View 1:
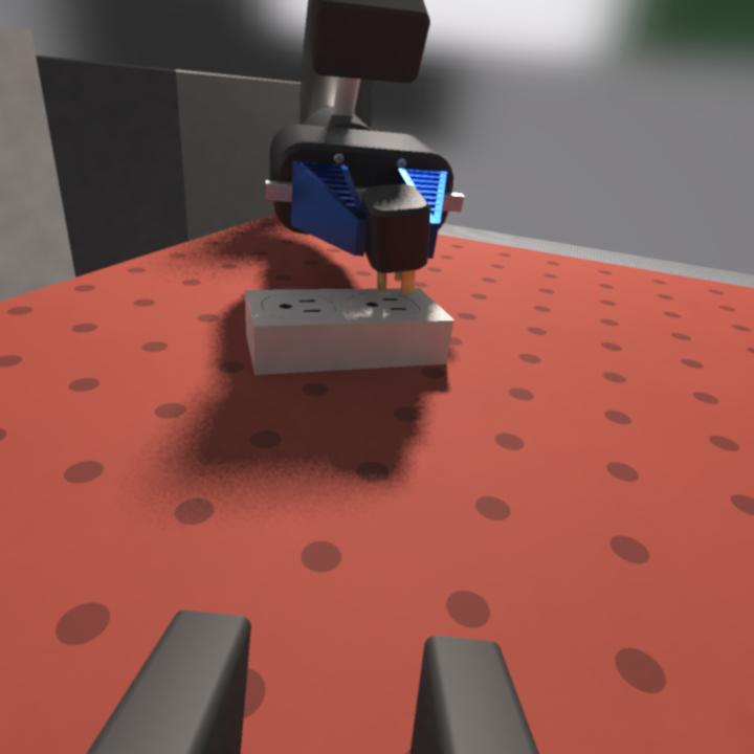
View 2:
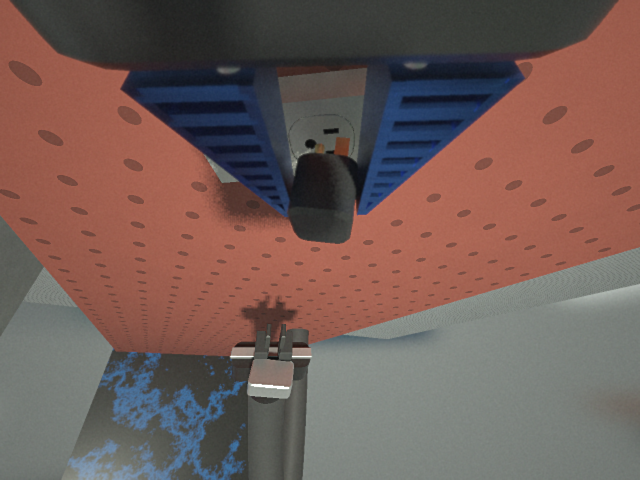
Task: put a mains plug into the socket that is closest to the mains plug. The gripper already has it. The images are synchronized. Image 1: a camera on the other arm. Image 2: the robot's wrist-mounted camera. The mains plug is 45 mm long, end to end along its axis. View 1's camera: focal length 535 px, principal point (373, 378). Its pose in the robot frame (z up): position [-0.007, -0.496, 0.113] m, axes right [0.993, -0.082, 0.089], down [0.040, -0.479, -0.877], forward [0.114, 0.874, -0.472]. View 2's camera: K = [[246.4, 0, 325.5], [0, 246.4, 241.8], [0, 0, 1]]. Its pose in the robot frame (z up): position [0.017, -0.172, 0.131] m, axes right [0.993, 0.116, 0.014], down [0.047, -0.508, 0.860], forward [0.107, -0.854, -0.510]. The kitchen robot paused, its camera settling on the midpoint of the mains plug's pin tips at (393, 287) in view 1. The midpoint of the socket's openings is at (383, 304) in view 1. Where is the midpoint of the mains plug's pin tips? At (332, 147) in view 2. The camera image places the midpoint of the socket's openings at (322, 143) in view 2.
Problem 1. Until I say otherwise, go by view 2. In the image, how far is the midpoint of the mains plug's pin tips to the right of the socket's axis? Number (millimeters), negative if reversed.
5
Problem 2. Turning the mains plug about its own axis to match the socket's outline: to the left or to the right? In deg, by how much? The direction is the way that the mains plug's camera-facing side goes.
4 deg left
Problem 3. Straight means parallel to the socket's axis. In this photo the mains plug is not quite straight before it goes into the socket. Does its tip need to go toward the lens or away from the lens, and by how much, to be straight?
Away from the lens, 10°
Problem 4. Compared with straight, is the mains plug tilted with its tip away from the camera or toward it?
It's tilted with its tip toward the camera.
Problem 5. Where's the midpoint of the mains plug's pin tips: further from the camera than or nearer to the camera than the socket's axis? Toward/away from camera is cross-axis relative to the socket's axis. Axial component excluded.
nearer
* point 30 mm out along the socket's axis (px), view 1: (390, 242)
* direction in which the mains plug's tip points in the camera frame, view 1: [0.01, 0.77, 0.64]
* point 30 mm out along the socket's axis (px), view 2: (322, 186)
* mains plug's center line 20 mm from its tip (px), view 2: (327, 181)
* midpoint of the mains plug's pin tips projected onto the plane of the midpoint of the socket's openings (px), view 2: (331, 137)
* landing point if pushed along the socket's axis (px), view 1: (392, 302)
